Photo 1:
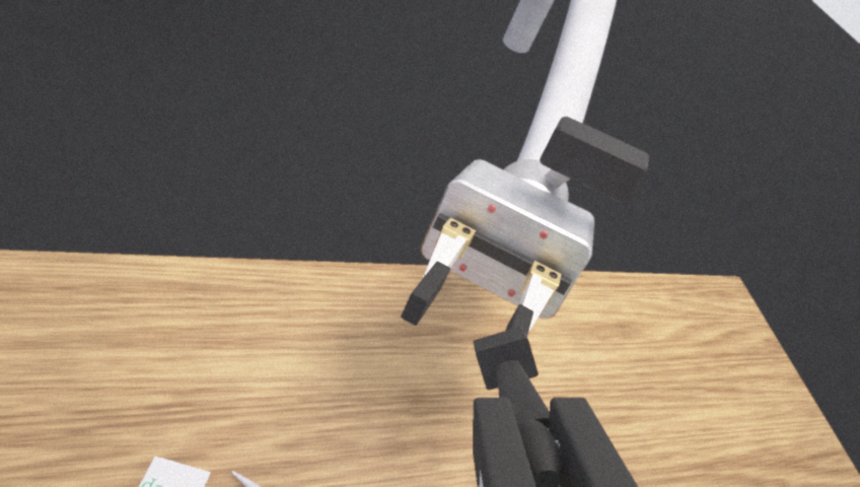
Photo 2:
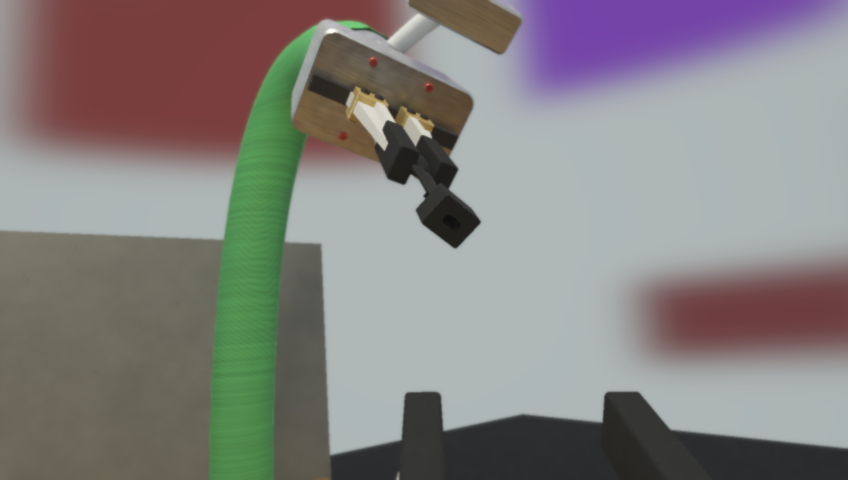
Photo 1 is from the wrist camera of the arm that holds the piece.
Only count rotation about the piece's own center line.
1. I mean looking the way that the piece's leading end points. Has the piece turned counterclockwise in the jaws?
yes
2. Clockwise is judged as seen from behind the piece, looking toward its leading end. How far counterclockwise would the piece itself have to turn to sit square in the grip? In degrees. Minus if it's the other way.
-17.1
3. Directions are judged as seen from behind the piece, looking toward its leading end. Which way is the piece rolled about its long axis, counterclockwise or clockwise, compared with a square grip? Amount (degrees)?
17.1° counterclockwise
